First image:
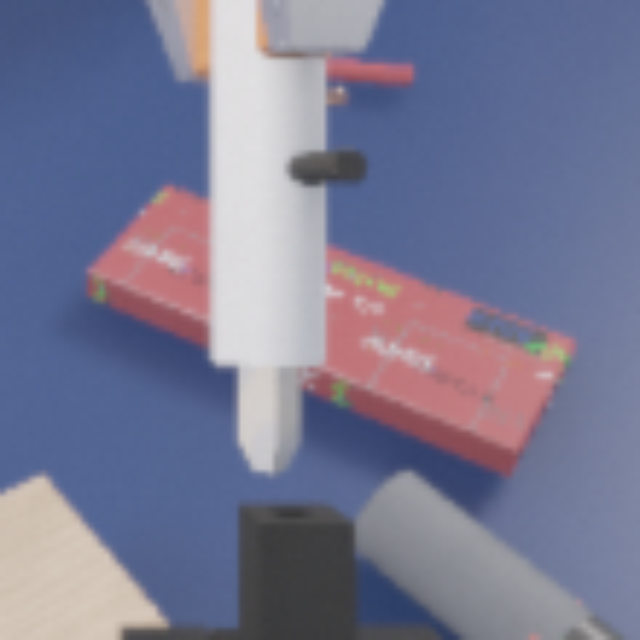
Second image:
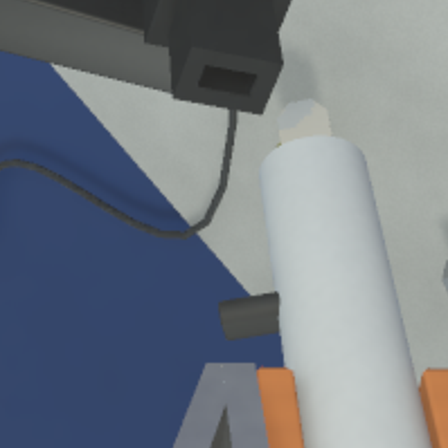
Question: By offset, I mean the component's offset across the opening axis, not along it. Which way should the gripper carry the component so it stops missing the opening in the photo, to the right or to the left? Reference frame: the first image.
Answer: It should carry it to the right.
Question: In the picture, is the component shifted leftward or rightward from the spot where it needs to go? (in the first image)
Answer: It's shifted leftward.
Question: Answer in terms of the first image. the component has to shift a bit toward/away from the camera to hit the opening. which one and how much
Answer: toward, 5.1 mm
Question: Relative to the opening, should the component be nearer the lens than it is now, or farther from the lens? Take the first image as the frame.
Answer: Nearer
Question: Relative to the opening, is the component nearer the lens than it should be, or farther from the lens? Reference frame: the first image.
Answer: Farther
